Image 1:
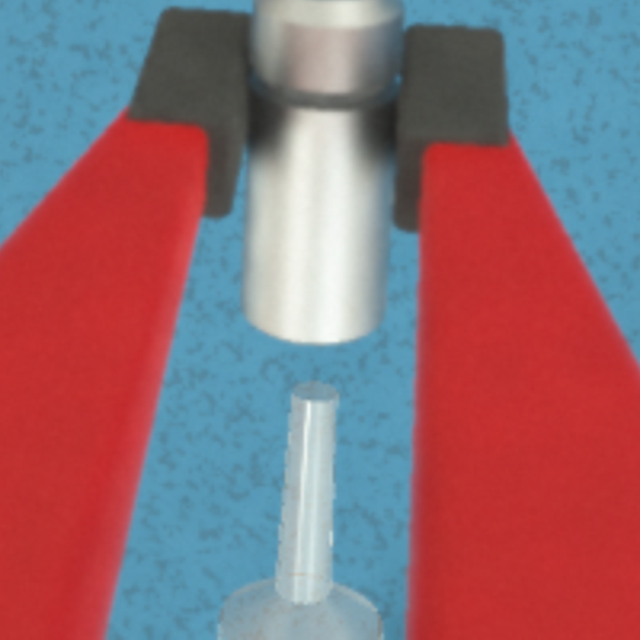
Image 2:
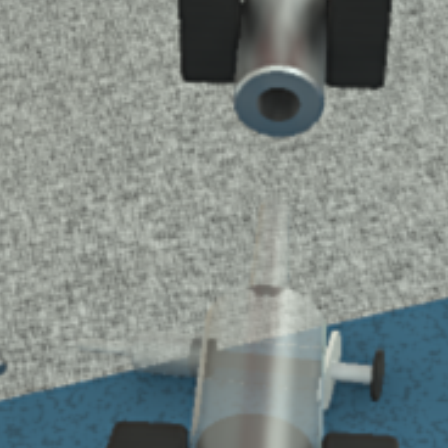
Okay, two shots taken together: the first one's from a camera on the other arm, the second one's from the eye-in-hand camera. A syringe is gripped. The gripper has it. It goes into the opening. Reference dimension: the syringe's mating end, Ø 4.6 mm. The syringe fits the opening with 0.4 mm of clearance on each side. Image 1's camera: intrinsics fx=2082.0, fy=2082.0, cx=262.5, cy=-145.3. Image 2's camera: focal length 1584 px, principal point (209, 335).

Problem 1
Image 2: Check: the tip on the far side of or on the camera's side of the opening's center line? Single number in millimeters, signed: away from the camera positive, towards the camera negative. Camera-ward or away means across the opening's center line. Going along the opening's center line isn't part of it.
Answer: 7
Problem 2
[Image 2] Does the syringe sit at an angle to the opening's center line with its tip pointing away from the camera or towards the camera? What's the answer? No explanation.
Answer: Away
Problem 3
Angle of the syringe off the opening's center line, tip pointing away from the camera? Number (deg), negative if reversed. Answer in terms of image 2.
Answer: 3
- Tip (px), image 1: (314, 391)
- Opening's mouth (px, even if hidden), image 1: (312, 311)
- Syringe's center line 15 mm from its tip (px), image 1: (304, 559)
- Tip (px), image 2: (274, 209)
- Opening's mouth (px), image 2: (278, 104)
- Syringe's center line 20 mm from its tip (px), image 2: (265, 325)
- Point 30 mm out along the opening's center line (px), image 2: (265, 282)
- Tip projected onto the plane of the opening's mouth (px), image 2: (279, 149)
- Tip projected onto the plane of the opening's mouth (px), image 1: (321, 269)
